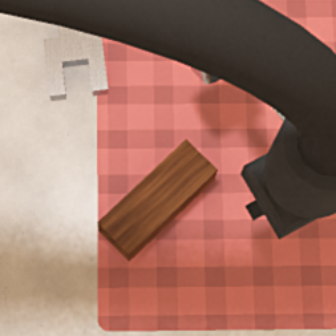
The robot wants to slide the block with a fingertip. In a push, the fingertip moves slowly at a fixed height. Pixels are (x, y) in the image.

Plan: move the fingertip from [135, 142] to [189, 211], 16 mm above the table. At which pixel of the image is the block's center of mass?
[157, 200]

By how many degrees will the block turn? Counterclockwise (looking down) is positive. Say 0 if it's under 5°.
-46
